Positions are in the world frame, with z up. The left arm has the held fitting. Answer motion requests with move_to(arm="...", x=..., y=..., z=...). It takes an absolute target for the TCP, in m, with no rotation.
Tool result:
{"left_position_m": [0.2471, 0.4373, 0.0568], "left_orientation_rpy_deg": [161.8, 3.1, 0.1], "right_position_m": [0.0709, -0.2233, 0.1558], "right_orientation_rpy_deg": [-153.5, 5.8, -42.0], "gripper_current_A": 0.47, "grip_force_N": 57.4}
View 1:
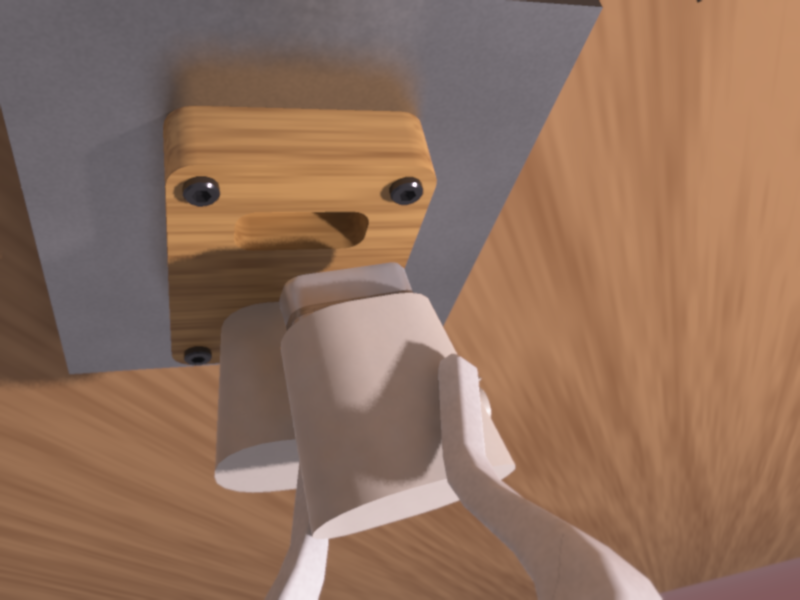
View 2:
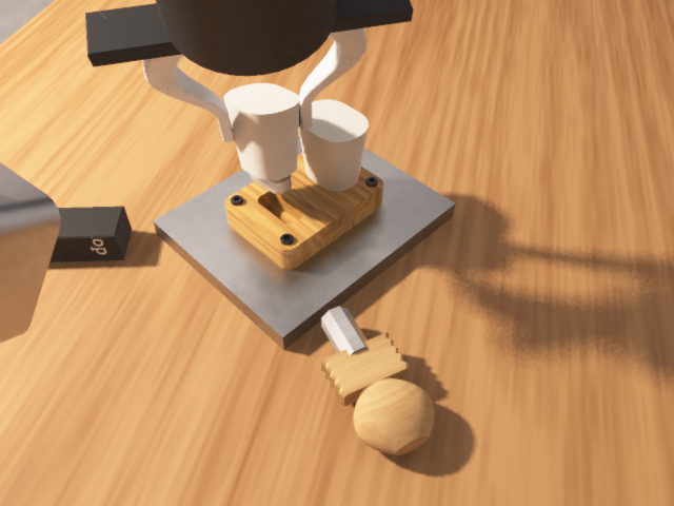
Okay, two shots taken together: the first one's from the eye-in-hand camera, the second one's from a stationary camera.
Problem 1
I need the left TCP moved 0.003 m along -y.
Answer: move_to(arm="left", x=0.2471, y=0.4343, z=0.0568)
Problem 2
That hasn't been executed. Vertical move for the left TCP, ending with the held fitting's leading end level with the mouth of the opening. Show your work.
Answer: Now at [0.2471, 0.4373, 0.0568]
Move by [0.0000, 0.0000, -0.0112]
x: 0.2471 + 0.0000 = 0.2471
y: 0.4373 + 0.0000 = 0.4373
z: 0.0568 - 0.0112 = 0.0456
=> move_to(arm="left", x=0.2471, y=0.4373, z=0.0456)
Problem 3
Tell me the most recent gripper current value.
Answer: 0.47 A
